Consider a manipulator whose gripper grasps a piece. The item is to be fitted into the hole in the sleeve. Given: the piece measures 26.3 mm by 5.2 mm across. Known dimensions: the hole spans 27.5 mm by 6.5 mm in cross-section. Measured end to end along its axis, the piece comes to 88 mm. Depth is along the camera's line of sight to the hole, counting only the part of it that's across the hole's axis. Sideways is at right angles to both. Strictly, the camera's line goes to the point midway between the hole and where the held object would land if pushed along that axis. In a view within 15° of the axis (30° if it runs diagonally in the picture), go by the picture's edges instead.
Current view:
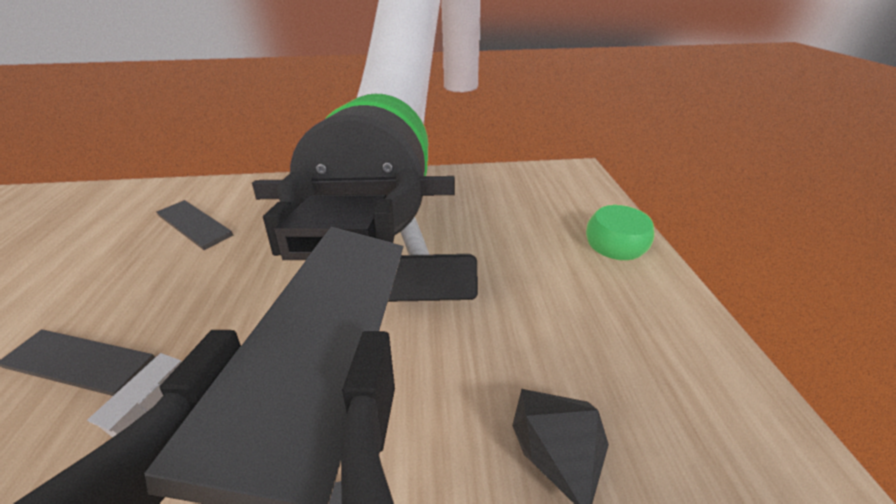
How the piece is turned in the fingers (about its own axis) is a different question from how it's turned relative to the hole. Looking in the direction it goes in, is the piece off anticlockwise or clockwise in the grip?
clockwise
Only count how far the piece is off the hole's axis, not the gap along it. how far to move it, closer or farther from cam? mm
farther, 12.6 mm
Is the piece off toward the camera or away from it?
toward
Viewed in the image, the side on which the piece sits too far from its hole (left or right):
Right
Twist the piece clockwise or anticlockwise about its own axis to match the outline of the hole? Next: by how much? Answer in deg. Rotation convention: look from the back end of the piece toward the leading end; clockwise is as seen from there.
Anticlockwise, 16.5°
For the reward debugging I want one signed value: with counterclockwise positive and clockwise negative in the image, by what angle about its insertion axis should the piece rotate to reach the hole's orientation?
16.5°
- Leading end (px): (366, 242)
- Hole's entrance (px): (323, 245)
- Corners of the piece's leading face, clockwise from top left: (331, 226), (403, 245), (400, 257), (329, 239)
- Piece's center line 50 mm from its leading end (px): (320, 334)
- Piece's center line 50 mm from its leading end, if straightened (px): (320, 334)
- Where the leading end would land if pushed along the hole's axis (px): (369, 237)
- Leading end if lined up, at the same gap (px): (320, 250)
